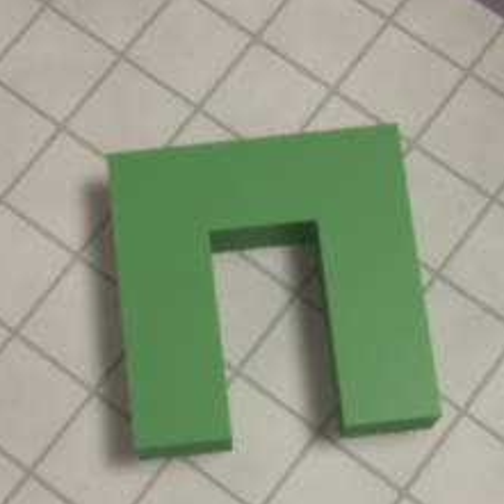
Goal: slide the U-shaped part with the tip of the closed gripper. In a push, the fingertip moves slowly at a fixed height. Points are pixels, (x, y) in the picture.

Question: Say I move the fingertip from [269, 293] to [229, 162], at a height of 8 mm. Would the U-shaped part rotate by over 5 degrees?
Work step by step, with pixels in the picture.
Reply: In the picture, it goes mostly up.
The center of mass is at [267, 276].
The push's line passes through the center of mass.
Pushing up, through the center of mass, slides it with almost no turn.
Answer: No
